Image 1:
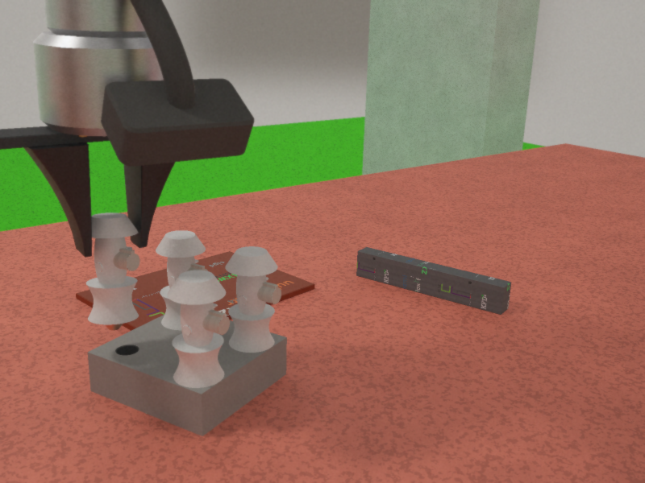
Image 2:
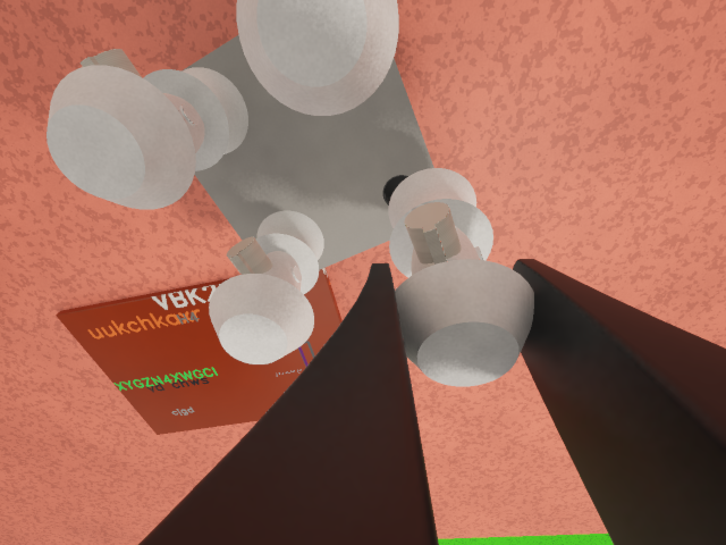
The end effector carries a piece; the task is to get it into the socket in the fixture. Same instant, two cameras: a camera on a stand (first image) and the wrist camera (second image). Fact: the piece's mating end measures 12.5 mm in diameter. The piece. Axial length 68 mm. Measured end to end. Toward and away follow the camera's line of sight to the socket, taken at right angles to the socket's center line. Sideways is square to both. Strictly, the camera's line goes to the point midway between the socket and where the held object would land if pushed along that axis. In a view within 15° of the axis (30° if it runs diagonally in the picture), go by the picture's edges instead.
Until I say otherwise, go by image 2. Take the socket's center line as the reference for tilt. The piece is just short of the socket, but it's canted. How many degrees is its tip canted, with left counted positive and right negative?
-5°
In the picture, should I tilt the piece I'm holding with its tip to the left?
Yes
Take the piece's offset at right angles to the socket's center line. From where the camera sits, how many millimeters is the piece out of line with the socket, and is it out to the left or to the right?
9 mm, to the right
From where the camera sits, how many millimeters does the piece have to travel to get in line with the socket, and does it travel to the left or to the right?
9 mm, to the left
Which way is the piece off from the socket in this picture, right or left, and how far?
Right, 9 mm
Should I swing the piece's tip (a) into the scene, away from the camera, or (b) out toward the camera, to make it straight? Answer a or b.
a
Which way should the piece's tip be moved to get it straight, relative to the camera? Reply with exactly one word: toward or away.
away
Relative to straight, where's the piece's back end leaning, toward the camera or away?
It's leaning away from the camera.
